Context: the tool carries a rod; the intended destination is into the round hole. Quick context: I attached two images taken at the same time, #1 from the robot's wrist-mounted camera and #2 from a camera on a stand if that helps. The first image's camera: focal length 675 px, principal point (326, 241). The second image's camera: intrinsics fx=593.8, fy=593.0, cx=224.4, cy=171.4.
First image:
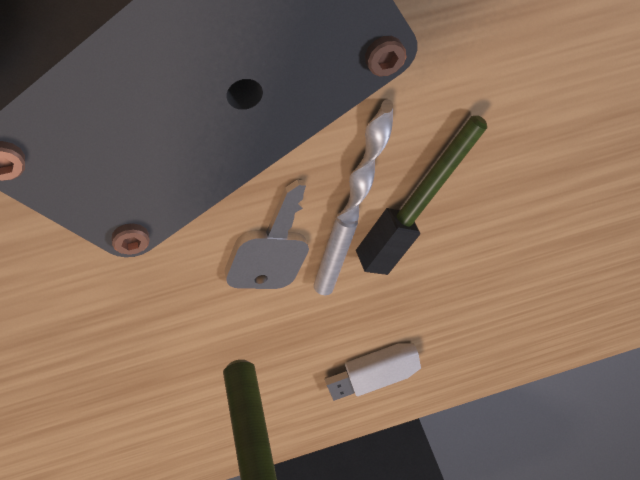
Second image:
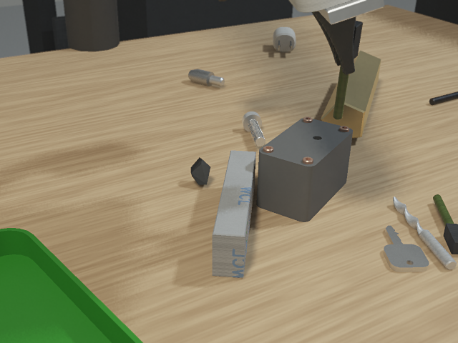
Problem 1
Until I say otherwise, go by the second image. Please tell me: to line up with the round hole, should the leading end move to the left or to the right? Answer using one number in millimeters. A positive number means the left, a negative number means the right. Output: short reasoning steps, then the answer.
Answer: Leading end at (337, 118), round hole at (317, 137)
Gap along the axis ≈ 27.7 mm
Pushed straight in, it lands at (332, 161)
Its miss has a component of 17.5 px to the right
Scale that way ≈ 1.66 px/mm
Offset = 17.5 / 1.66 = 10.5 mm
Answer: 10.5
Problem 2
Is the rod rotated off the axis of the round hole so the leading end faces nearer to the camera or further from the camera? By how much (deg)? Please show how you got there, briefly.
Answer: Leading end at (337, 118)
20 mm back along its center line: (342, 86)
If it were straight, that would be at (341, 84)
The difference has a component of 1.5 px nearer to the camera
At about 0.62 px/mm, that's 1.5 / 0.62 = 2.4 mm
Its tail end leans asin(2.4 / 20) = 7° that way, so its leading end points further from the camera
Answer: 7 degrees further
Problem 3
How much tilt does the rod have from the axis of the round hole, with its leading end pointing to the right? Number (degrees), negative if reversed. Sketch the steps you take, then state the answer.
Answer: Leading end at (337, 118)
20 mm back along its center line: (342, 86)
If it were straight, that would be at (341, 84)
The difference has a component of 1.1 px to the right
At about 1.86 px/mm, that's 1.1 / 1.86 = 0.6 mm
Its tail end leans asin(0.6 / 20) = 2° that way, so its leading end points to the left
Answer: -2
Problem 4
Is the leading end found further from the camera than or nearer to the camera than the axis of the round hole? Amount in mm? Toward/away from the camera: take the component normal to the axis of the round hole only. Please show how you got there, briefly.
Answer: The second image: leading end at (337, 118), round hole at (317, 137)
The first image: leading end at (237, 364), round hole at (244, 94)
Let g be the gap along the axis, d the offset away from the second image's camera, and s the offset to the right in the second image
s ≈ 10.5 mm
In the second image it looks 12.0 mm out along the axis: 0.91 g + 0.42 d - 0.01 s = 12.0
In the first image it looks 40.0 mm out along the axis: 0.61 g - 0.55 d + 0.57 s = 40.0
Solving: g = 27.7 mm, d = -31.1 mm
Answer: 31.1 mm nearer
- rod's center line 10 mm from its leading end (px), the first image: (248, 422)
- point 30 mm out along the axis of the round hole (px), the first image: (292, 233)
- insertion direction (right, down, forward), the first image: [-0.28, -0.73, 0.63]
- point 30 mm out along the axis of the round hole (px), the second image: (321, 93)
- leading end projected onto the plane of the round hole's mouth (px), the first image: (209, 240)
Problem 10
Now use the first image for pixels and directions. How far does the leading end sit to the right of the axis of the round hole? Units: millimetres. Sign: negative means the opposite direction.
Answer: -12.4
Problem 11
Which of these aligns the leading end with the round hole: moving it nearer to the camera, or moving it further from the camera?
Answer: nearer
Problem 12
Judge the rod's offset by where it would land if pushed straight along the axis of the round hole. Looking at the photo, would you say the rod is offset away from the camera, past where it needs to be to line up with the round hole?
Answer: Yes
